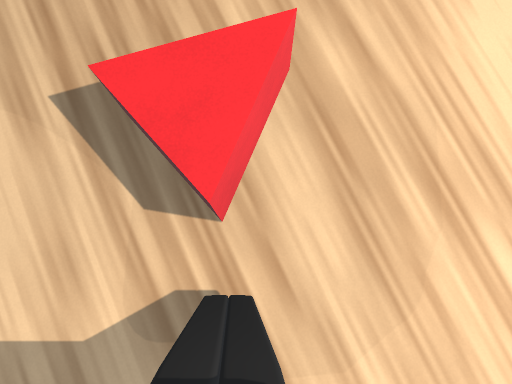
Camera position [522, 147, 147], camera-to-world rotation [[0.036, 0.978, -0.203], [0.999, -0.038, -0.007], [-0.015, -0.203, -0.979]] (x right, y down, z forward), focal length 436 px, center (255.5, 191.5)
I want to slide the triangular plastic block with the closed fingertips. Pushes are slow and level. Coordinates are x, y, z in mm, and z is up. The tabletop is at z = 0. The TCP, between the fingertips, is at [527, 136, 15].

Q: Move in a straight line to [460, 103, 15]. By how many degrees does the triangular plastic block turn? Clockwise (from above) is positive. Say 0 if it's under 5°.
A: 9
